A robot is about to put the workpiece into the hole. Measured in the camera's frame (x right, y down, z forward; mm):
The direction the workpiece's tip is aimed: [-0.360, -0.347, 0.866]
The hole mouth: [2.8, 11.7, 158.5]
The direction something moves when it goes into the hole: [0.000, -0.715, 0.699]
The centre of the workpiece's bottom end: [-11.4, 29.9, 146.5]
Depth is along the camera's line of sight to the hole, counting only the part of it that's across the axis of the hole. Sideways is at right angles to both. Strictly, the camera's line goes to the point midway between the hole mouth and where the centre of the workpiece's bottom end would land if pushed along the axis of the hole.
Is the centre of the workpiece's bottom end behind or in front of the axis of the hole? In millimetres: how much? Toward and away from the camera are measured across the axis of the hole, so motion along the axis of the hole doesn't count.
behind, 4.6 mm
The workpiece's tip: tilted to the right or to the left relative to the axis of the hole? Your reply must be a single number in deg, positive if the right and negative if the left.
-20
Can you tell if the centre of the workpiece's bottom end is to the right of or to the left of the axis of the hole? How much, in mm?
left, 14.1 mm
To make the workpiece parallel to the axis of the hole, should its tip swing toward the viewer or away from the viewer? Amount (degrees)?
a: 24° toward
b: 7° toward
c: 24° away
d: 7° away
a
